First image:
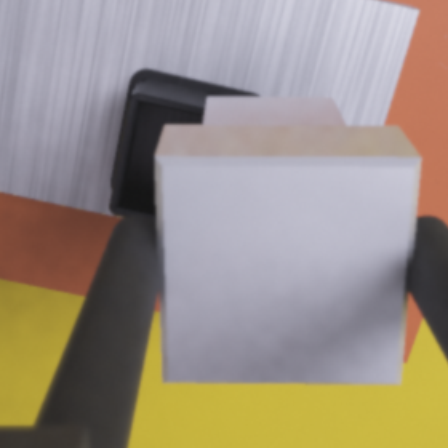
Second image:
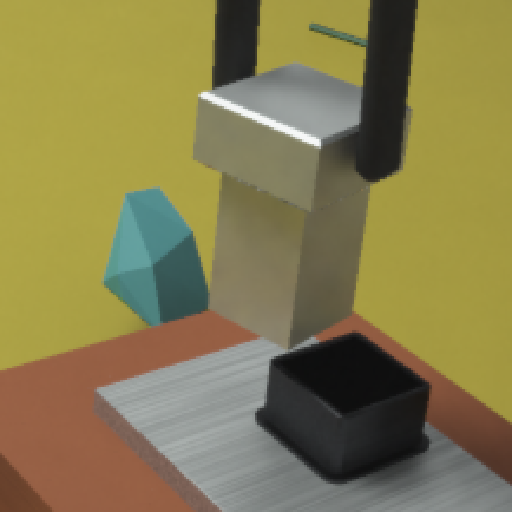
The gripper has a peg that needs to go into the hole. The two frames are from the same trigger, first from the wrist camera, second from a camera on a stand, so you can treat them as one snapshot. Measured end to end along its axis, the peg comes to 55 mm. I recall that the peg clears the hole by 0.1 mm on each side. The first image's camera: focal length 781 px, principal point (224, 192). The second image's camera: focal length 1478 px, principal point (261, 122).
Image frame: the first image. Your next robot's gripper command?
Turn the peg 13° clockwise, as seen from its back end. Move the peg 1.79 cm to the left and 0.70 cm further from the camera. Then push it straight in.
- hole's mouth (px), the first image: (182, 169)
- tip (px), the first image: (268, 156)
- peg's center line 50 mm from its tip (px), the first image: (282, 262)
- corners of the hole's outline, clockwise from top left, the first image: (137, 102), (251, 127), (225, 232), (116, 208)
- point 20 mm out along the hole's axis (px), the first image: (176, 201)
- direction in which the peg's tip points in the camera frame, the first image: [0.01, -0.35, 0.94]
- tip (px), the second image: (280, 311)
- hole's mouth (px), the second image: (350, 371)
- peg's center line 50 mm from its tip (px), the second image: (304, 120)
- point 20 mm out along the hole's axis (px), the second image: (361, 299)
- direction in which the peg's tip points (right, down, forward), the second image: [-0.10, 0.92, 0.39]
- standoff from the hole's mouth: 1.07 cm
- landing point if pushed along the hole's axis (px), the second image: (275, 350)
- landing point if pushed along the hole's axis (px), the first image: (266, 141)
